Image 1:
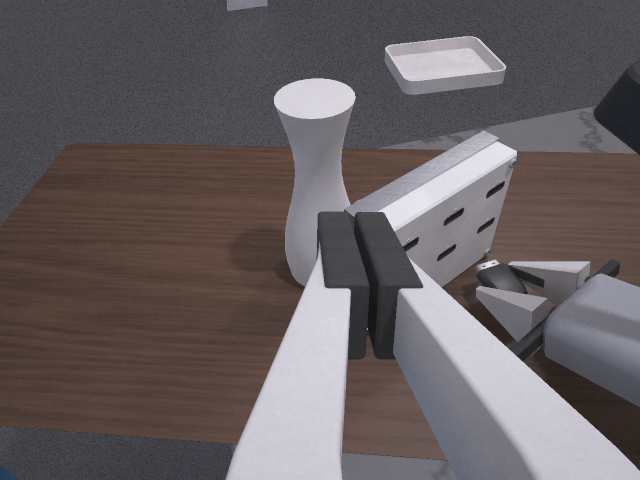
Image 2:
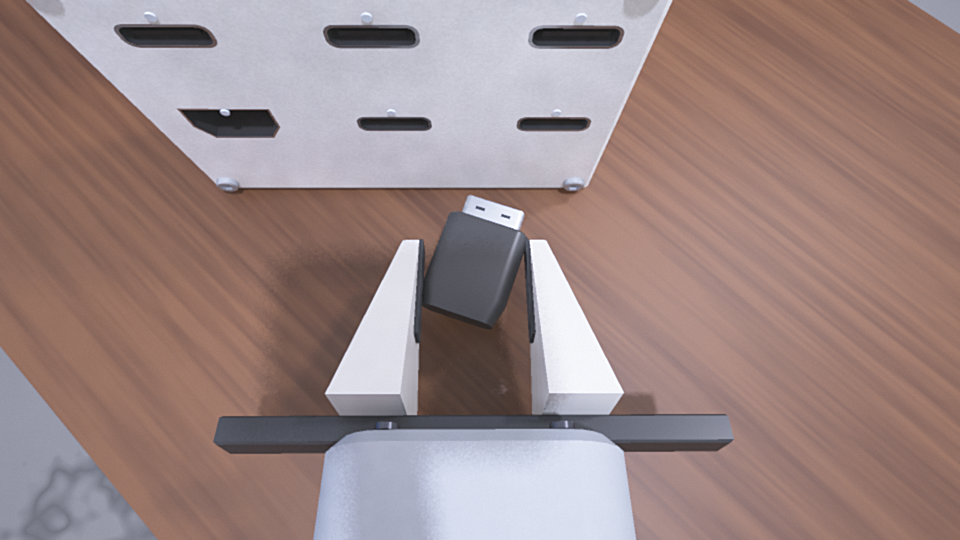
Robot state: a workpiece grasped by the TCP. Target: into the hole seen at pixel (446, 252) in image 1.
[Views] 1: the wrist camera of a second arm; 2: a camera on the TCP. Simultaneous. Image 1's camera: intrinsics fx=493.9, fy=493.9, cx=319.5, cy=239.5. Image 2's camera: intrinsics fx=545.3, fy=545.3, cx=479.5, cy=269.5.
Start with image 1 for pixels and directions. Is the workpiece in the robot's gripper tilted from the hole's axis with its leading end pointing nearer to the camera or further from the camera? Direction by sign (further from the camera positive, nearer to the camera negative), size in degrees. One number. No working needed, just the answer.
+13
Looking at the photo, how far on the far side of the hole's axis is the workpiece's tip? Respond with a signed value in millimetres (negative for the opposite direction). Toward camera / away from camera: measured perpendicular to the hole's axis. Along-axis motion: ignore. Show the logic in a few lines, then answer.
Image 1: leading end at [485, 264], hole at [446, 252]
Image 2: leading end at [496, 206], hole at [394, 124]
Let g be the gap along the axis, d the offset away from image 1's camera, and s the offset downward in image 1
s ≈ -8.4 mm
In image 1 it looks 25.1 mm out along the axis: 0.92 g + 0.39 d + 0.01 s = 25.1
In image 2 it looks 28.0 mm across the axis (right is positive): 0.77 d - 0.64 s = 28.0
Solving: g = 14.9 mm, d = 29.4 mm
Final answer: +29.4
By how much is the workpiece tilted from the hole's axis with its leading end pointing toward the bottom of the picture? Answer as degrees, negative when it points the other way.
-14
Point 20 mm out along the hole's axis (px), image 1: [471, 270]
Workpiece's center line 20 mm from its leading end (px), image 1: [503, 285]
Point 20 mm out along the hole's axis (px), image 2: [391, 198]
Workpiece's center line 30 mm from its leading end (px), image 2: [459, 308]
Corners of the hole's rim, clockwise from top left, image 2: [358, 118], [427, 118], [429, 129], [362, 129]
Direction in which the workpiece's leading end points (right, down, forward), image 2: [0.32, -0.90, 0.29]
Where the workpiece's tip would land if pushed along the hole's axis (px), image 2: [495, 156]
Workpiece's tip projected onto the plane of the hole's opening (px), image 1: [468, 252]
